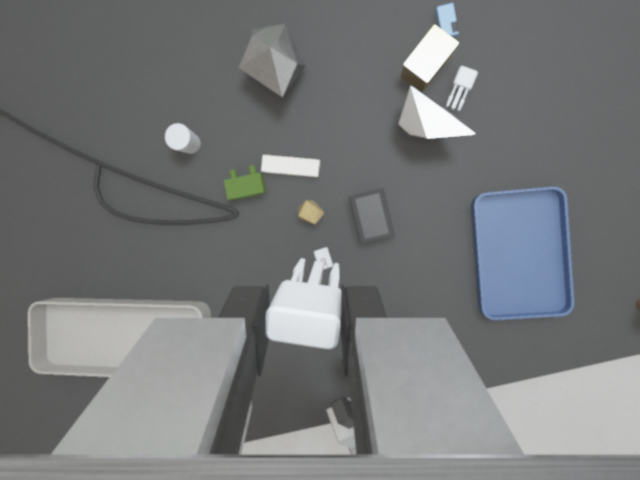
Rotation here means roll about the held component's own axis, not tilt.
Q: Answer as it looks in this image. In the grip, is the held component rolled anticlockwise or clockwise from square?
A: Clockwise

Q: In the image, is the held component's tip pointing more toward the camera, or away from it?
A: Away
